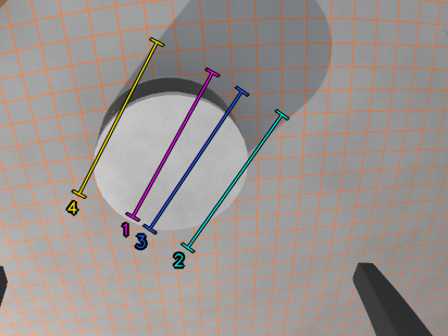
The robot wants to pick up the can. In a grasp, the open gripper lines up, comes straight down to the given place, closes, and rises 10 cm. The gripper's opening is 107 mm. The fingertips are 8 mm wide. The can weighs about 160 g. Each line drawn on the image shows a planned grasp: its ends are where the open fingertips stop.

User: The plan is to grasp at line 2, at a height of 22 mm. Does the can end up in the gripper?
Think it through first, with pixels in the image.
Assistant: Open fingertips: (187, 247) and (282, 114)
Way in: clear.
The fingers overlap it by 13 mm from their tips.
They only catch its edge, so the first finger pushes it aside.
Answer: No
